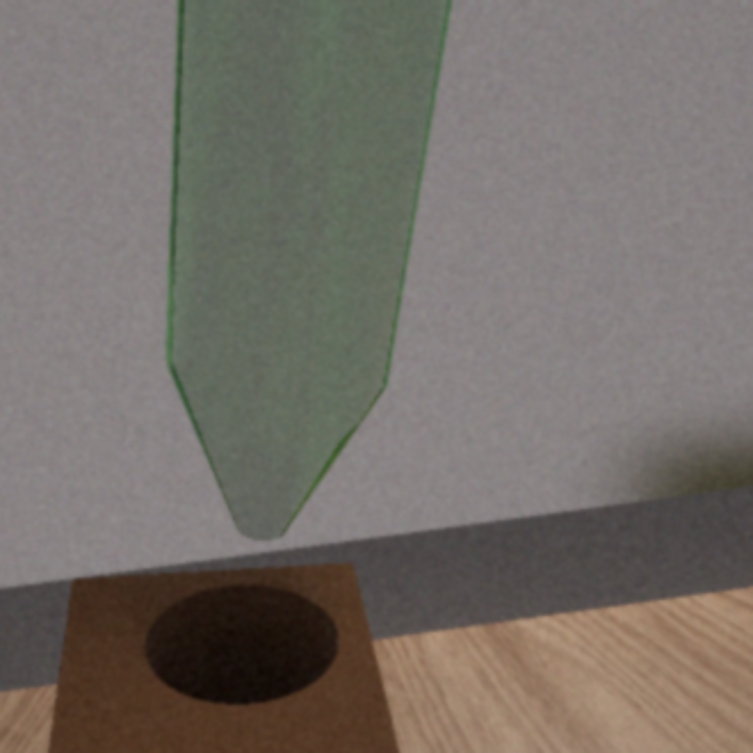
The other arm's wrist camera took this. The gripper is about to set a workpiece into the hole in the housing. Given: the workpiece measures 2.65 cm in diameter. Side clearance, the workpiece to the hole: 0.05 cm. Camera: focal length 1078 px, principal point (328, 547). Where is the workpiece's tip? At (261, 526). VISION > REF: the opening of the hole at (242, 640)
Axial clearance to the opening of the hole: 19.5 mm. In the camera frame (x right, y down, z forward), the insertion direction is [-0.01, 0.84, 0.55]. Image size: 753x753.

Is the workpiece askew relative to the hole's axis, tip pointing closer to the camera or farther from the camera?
Farther
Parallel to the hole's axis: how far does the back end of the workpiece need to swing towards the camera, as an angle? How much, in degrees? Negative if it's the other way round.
-4
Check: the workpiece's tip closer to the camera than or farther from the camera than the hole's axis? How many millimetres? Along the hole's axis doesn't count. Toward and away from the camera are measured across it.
Closer, 0.9 mm
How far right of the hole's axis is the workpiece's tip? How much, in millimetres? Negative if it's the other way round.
3.1
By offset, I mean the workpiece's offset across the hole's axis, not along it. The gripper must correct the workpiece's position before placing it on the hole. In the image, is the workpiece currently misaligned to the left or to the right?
To the right
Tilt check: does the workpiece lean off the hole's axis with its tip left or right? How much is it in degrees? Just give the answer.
Left, 6°
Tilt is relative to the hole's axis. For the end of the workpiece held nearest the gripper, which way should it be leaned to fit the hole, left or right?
left
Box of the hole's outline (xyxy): [145, 584, 339, 704]
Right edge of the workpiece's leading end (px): (286, 527)
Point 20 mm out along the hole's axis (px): (237, 520)
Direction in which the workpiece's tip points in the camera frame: [-0.12, 0.80, 0.59]
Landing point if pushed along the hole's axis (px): (264, 643)
